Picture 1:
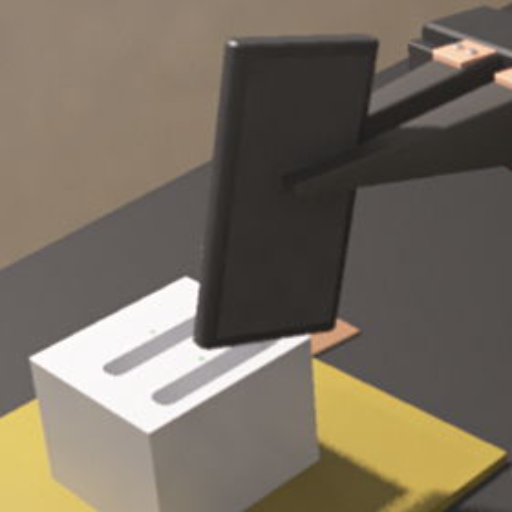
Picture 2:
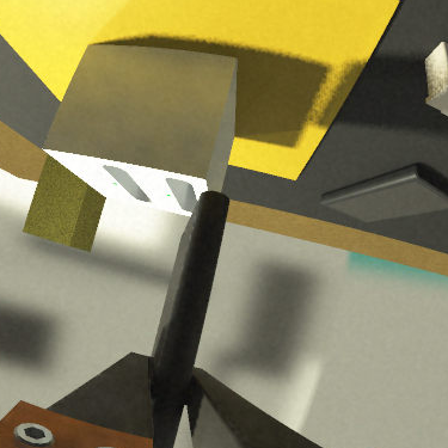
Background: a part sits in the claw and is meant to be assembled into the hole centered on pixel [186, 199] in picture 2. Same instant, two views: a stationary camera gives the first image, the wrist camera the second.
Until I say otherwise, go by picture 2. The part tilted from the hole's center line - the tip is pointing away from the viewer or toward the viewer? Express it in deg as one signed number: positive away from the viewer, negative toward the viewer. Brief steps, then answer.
If it were straight, the part would be seen about 80° from end-on
It's seen about 67° from end-on
Its tail end leans 80 - 67 = 13° toward the viewer, so its tip points away from the viewer
Final answer: 13
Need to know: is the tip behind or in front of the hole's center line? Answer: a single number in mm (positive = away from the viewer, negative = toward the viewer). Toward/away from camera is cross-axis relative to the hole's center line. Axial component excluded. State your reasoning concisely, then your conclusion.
Picture 2: tip at (201, 220), hole at (186, 199)
Picture 1: tip at (265, 336), hole at (217, 367)
Let g be the gap along the axis, d the offset away from picture 2's camera, and s the offset to the right in picture 2
s ≈ 9.3 mm
In picture 2 it looks 7.1 mm out along the axis: 0.97 g + 0.22 d - 0.01 s = 7.1
In picture 1 it looks 18.6 mm across the axis (right is positive): -0.86 d + 0.51 s = 18.6
Solving: g = 11.1 mm, d = -16.1 mm
Final answer: -16.1
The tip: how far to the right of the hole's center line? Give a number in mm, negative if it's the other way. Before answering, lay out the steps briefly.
Tip at (201, 220), hole at (186, 199)
Gap along the axis ≈ 11.1 mm
Pushed straight in, it lands at (208, 196)
Its miss has a component of 20.6 px to the right
Scale that way ≈ 2.21 px/mm
Offset = 20.6 / 2.21 = 9.3 mm
Final answer: 9.3
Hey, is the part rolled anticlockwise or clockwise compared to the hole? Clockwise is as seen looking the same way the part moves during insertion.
Clockwise
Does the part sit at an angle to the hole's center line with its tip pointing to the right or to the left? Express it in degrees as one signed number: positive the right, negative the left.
-1
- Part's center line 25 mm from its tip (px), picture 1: (273, 272)
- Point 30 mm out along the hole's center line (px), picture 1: (209, 296)
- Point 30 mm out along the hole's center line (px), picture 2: (169, 260)
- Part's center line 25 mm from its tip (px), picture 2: (188, 277)
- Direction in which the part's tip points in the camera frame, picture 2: [0.23, -0.91, 0.33]
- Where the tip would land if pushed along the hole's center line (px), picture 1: (267, 361)
